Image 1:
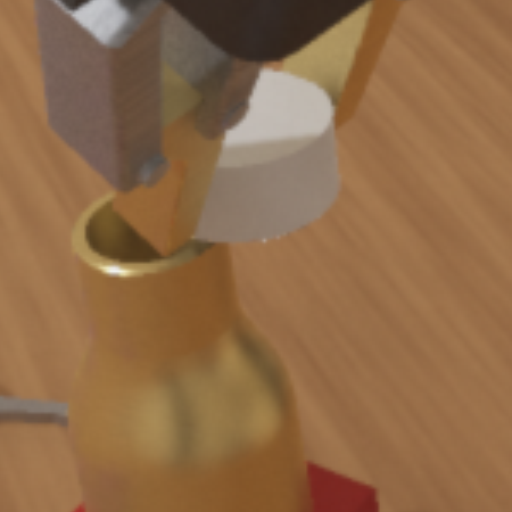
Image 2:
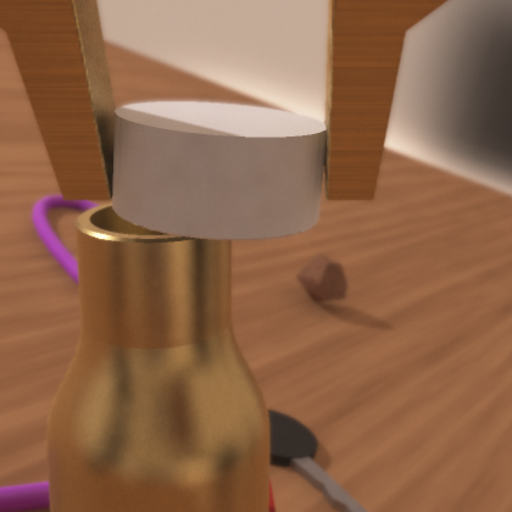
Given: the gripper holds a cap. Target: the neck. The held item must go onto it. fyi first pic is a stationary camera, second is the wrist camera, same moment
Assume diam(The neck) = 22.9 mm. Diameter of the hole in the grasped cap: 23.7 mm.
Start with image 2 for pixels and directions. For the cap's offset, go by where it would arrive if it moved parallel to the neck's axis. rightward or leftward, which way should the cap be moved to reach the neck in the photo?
leftward
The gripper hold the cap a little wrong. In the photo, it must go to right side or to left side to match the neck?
Left side
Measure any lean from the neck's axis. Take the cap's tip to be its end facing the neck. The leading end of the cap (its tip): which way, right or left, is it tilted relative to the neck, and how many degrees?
Left, 4°
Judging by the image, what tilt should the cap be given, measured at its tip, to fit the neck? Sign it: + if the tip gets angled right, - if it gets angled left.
4°
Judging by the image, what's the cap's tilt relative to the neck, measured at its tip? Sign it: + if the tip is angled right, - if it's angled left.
-4°
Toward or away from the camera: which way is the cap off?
Toward the camera
